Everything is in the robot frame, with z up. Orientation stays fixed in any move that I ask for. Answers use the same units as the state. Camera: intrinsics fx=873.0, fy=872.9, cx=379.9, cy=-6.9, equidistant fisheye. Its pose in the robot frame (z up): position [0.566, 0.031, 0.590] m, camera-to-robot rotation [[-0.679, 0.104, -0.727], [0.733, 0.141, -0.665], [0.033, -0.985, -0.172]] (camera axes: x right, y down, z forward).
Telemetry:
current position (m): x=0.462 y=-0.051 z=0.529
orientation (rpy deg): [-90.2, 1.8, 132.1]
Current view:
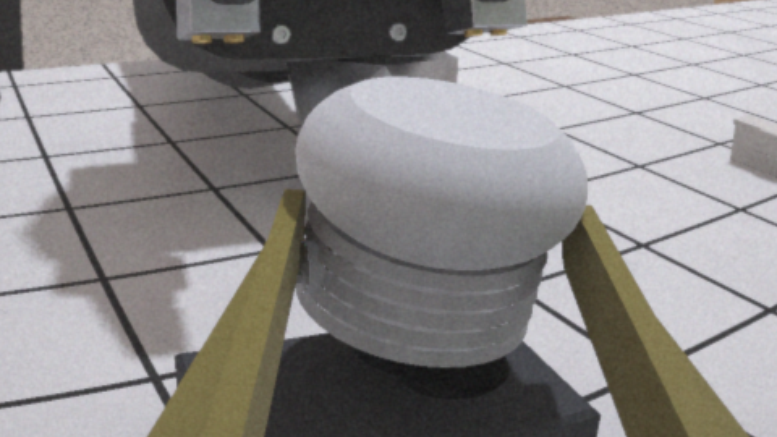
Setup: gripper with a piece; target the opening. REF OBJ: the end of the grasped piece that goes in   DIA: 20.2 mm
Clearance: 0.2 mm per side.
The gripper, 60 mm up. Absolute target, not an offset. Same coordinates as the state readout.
x=0.462 y=-0.051 z=0.589
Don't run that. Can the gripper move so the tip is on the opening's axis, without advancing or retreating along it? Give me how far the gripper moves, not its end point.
x=-0.005 y=0.007 z=0.000
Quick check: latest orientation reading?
[-90.2, 1.8, 132.1]
